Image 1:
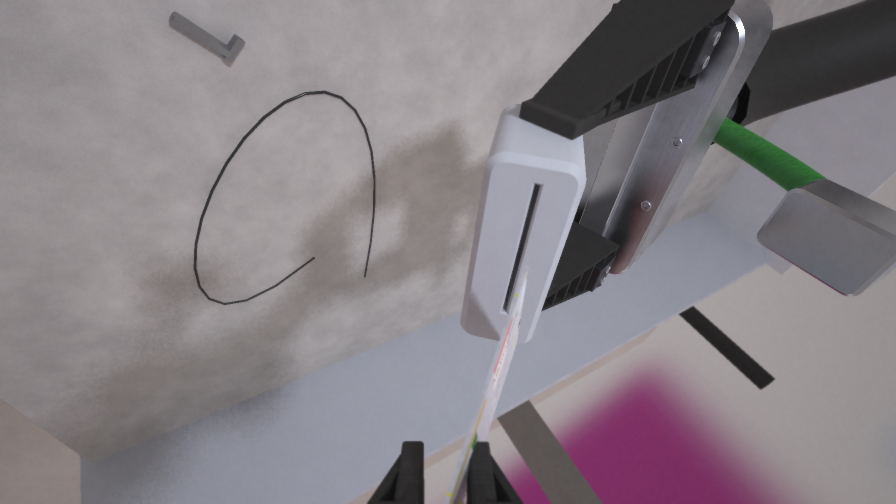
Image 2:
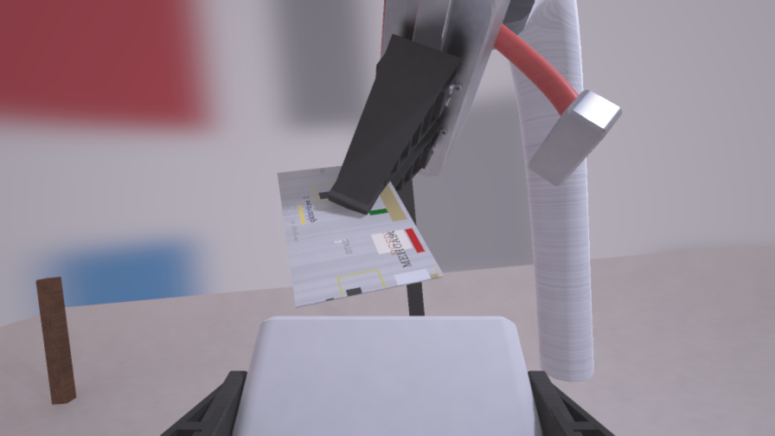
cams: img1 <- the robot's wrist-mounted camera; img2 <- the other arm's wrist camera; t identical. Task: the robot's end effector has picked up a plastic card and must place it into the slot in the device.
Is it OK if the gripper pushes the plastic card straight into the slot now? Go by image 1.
Not yet. Swing the plastic card's back end 11° to the right and 17° nearer to the camera, pivoting on its tip. Roll it 5° clockwise, as seen from its back end. Move the plastic card 3 mm to the left and 11 mm nearer to the camera. Then guide it straight in.
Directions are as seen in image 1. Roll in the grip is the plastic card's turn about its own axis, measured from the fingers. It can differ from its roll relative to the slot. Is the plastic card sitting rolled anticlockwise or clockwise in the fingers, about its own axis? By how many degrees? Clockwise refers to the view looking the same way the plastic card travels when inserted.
Anticlockwise, 5°
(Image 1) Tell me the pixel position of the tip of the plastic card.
(520, 310)
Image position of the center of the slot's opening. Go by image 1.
(518, 258)
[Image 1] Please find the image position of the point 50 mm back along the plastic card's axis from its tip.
(465, 478)
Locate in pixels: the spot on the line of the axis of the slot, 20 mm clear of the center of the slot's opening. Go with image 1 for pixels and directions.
(512, 303)
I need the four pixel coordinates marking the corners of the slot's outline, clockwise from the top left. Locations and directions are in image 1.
(534, 187), (539, 188), (506, 312), (502, 311)
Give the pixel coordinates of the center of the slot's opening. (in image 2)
(404, 330)
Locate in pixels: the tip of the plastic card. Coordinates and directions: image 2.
(374, 291)
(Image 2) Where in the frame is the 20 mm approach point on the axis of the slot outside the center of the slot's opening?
(402, 279)
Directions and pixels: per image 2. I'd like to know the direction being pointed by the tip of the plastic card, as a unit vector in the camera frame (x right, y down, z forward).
[0.30, 0.61, -0.73]
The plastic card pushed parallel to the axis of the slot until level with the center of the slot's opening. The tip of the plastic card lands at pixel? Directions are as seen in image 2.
(373, 325)
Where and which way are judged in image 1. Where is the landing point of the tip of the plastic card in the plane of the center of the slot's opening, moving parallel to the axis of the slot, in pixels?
(523, 282)
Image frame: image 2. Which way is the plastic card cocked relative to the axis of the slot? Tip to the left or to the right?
Right
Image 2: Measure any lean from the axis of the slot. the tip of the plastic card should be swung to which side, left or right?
left
